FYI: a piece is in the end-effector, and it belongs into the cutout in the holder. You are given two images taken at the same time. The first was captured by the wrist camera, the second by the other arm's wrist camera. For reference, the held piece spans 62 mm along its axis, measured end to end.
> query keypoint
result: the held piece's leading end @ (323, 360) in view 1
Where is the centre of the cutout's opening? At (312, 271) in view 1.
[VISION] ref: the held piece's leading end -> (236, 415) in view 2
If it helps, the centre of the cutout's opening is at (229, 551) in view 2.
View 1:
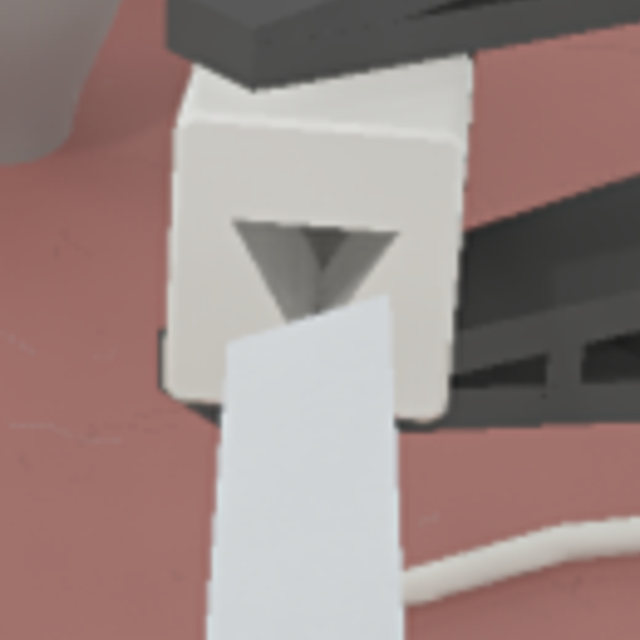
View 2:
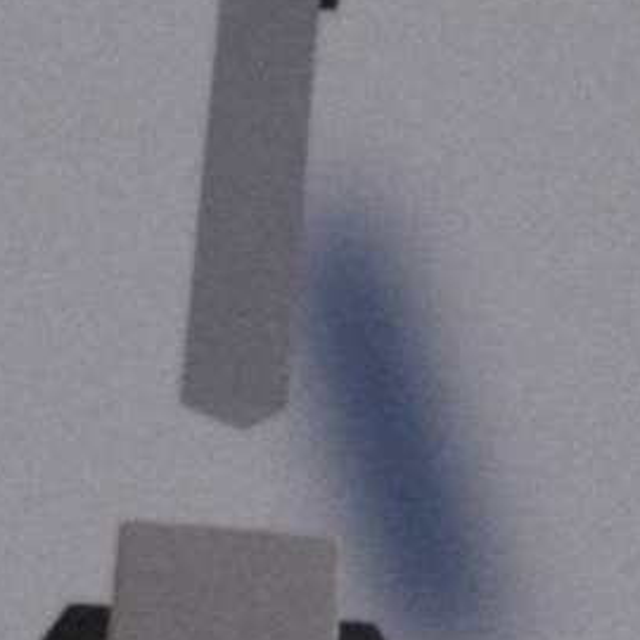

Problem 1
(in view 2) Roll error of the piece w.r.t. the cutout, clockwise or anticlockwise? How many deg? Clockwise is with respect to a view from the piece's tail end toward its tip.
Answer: anticlockwise, 22°
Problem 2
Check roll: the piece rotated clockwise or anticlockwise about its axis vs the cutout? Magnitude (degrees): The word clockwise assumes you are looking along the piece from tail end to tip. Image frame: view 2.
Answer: anticlockwise, 22°
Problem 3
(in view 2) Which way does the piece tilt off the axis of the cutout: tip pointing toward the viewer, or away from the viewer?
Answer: away
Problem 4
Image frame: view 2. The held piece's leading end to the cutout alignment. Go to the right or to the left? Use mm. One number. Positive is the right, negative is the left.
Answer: 0
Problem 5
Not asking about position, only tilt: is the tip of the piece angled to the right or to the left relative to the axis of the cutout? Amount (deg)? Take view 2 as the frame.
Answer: left, 1°
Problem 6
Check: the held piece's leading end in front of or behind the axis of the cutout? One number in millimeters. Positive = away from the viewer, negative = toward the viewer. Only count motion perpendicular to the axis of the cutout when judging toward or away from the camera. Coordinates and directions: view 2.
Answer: -1
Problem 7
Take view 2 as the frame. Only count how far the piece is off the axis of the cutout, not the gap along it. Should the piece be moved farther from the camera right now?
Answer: Yes
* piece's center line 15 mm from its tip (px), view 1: (323, 486)
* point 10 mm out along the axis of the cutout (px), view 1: (298, 344)
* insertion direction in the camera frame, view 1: [0.06, -0.35, 0.94]
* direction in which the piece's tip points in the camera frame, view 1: [-0.01, -0.34, 0.94]
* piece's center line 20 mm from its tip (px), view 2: (256, 192)
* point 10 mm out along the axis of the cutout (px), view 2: (238, 435)
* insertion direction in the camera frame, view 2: [-0.07, 0.94, -0.34]
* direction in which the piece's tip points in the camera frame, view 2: [-0.08, 0.96, -0.28]
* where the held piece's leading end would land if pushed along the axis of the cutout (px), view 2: (226, 546)
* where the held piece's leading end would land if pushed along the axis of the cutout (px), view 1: (337, 278)
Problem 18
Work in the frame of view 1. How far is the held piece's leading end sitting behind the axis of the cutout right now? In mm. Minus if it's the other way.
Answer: 0
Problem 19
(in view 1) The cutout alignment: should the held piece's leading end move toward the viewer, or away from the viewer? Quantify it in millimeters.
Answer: 0 mm
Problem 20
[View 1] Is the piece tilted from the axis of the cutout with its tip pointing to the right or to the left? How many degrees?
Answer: left, 4°
